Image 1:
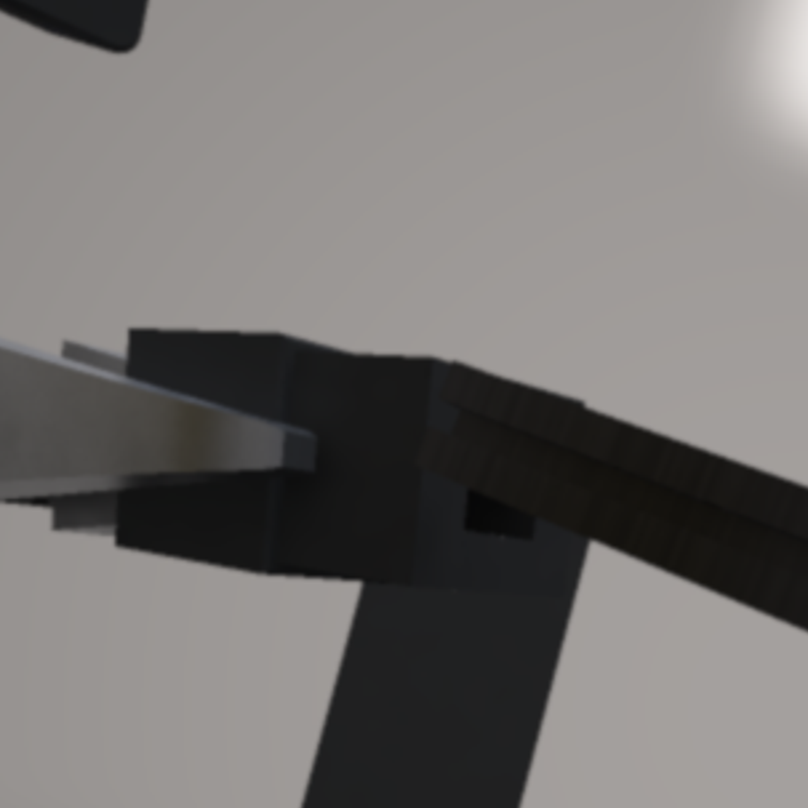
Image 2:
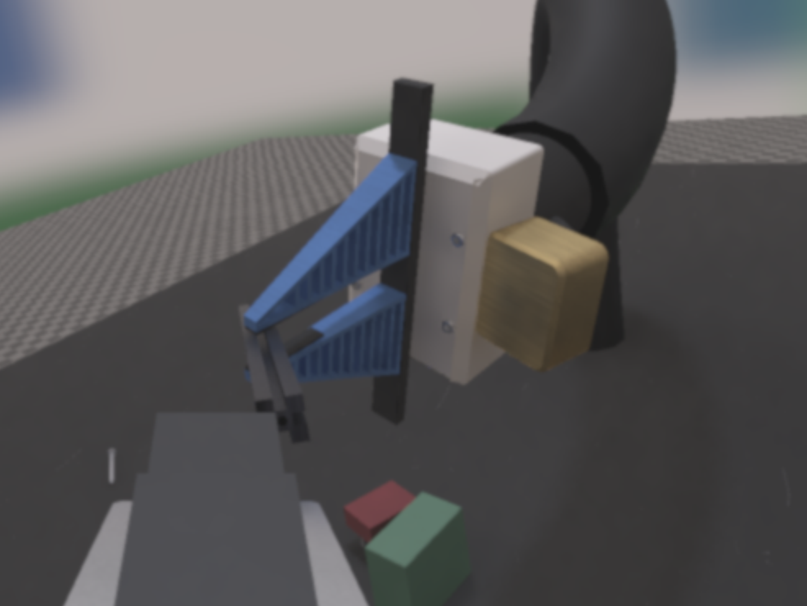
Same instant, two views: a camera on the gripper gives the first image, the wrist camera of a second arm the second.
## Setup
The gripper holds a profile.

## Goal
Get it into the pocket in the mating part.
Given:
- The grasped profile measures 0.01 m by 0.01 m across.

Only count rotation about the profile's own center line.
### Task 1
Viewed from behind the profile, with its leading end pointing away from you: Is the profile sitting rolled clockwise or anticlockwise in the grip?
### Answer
clockwise
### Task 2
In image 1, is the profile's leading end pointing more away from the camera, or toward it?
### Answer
away
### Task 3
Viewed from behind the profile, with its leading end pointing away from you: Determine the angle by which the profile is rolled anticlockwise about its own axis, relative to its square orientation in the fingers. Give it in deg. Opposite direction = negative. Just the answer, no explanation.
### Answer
-7
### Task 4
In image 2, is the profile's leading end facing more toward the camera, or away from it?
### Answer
toward
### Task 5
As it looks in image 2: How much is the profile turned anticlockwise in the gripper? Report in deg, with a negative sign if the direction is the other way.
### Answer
7
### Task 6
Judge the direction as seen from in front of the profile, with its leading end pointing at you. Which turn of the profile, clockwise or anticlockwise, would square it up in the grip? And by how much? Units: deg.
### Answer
clockwise, 7 degrees
